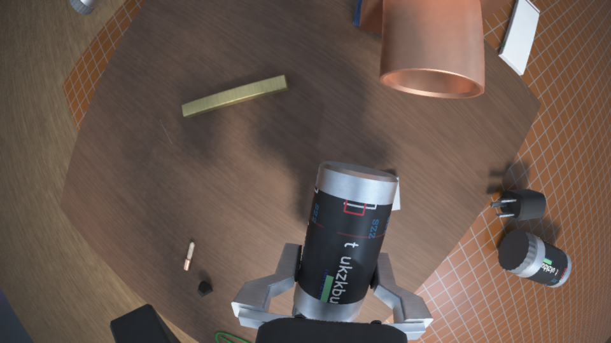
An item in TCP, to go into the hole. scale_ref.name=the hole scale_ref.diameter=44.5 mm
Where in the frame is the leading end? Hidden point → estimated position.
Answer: [359, 168]
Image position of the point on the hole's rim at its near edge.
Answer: [439, 74]
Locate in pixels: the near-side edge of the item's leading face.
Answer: [354, 171]
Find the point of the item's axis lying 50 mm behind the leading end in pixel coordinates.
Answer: [340, 254]
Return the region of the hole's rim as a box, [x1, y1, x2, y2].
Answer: [387, 72, 476, 96]
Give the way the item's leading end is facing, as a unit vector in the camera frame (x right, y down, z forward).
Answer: [0.18, -0.97, -0.14]
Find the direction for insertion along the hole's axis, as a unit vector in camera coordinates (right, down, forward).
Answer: [0.11, -0.98, -0.14]
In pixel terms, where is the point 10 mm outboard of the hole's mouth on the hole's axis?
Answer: [430, 106]
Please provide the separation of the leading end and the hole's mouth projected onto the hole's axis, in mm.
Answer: 46 mm
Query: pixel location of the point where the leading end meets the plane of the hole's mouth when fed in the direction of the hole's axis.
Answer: [369, 82]
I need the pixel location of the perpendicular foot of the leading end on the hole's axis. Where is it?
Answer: [421, 179]
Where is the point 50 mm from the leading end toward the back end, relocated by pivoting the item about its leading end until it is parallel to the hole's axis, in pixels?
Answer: [346, 255]
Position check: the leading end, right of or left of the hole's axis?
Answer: Left
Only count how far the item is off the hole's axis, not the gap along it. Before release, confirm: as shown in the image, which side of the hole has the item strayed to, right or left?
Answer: Left
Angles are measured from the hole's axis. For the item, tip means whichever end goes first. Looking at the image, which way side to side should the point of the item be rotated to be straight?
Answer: Left
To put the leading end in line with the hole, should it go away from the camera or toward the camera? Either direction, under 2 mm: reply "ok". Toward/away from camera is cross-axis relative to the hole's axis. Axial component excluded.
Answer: Toward
